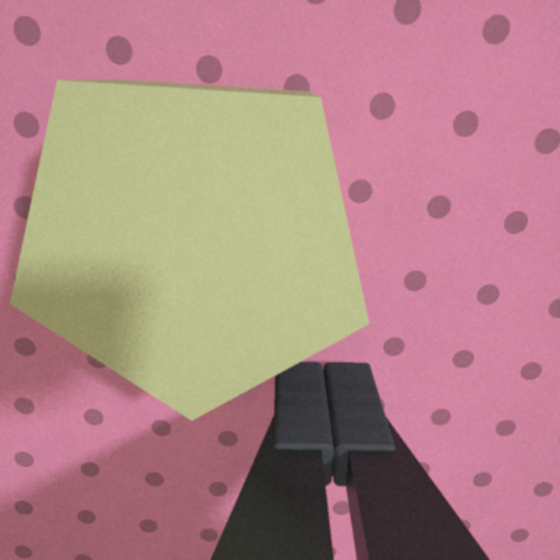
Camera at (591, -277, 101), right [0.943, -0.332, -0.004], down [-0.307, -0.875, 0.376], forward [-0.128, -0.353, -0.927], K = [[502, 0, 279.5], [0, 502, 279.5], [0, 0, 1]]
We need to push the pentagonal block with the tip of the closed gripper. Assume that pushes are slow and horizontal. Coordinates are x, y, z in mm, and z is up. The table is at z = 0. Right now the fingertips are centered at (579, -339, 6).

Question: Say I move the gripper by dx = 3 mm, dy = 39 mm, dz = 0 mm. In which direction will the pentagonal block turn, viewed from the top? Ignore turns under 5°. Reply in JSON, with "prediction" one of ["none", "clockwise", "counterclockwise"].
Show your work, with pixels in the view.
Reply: The push goes from (322, 378) to (277, 212).
In the view, it goes mostly up.
The center of mass is at (203, 232). Projected to the push's height, it's at (210, 220).
The push's line passes right of the center of mass.
Pushing up, right of the center of mass, turns it counterclockwise.
Answer: {"prediction": "counterclockwise"}
